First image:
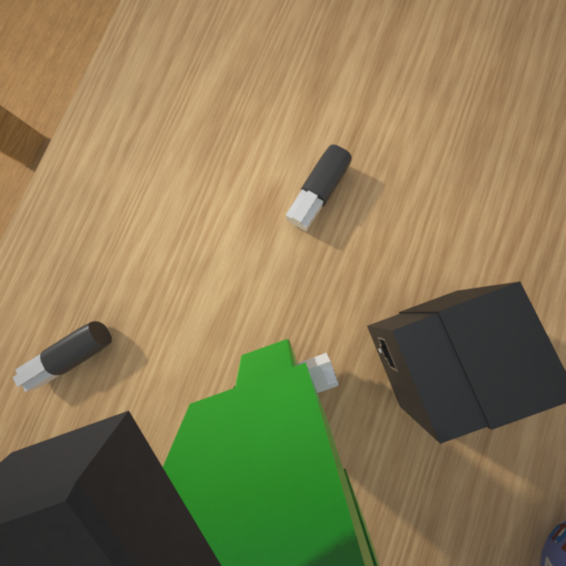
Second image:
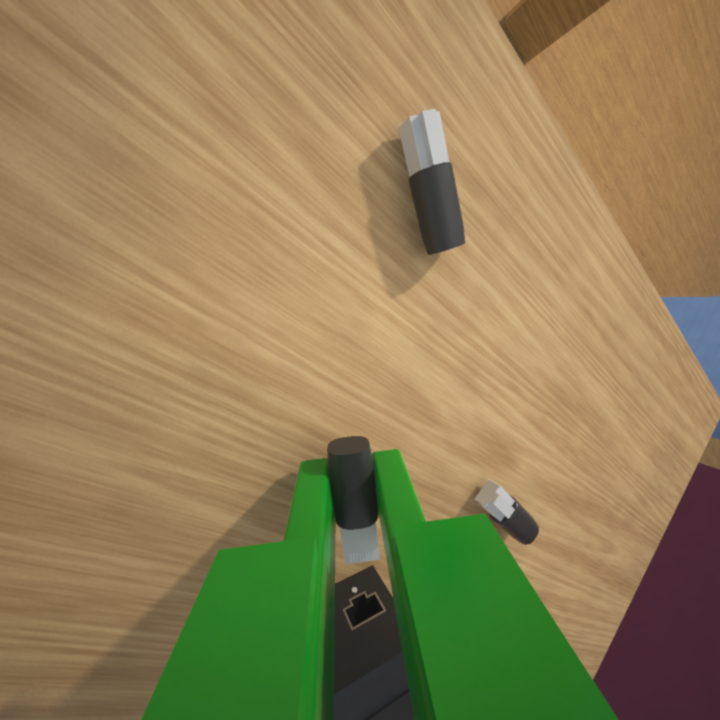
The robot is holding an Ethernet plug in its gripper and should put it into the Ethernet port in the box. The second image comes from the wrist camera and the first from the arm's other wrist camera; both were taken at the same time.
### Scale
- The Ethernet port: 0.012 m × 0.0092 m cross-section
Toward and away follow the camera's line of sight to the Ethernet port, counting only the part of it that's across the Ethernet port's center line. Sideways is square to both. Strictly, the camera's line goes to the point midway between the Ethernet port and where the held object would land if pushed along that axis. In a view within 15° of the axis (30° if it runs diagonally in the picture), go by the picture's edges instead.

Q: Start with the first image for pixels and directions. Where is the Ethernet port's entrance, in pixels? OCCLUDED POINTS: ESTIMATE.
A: (387, 353)

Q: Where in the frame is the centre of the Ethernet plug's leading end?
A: (332, 368)

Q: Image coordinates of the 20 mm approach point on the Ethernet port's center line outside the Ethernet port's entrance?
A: (341, 370)

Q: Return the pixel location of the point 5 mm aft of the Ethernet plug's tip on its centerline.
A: (321, 372)

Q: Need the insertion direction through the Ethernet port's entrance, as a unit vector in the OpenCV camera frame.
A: [0.94, -0.35, -0.01]

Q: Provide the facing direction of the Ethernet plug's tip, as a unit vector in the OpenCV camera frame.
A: [0.94, -0.34, -0.02]

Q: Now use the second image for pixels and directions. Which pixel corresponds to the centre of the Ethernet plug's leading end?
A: (361, 554)

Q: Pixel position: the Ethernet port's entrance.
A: (364, 610)

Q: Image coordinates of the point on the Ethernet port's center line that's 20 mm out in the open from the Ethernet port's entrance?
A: (357, 563)

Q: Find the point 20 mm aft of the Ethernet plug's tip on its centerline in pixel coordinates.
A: (355, 503)

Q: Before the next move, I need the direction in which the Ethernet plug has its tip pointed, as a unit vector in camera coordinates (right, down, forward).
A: [0.10, 0.97, 0.23]

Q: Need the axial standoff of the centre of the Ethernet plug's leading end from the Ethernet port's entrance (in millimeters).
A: 22.9

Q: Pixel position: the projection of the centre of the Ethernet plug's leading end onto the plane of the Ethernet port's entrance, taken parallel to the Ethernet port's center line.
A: (368, 607)

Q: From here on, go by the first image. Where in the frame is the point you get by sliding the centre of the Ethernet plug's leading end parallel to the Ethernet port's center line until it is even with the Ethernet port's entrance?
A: (385, 349)

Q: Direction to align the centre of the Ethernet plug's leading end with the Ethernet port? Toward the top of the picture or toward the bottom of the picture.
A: Down

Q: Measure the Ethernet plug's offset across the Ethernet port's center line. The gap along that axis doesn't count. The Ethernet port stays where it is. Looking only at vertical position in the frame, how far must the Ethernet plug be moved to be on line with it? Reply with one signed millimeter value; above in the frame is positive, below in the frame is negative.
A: -1.7 mm

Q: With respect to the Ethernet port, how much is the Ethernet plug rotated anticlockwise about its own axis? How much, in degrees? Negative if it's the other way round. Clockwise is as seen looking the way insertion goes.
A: -21

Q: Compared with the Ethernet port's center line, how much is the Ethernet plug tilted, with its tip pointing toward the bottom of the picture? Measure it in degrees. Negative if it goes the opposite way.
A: 0
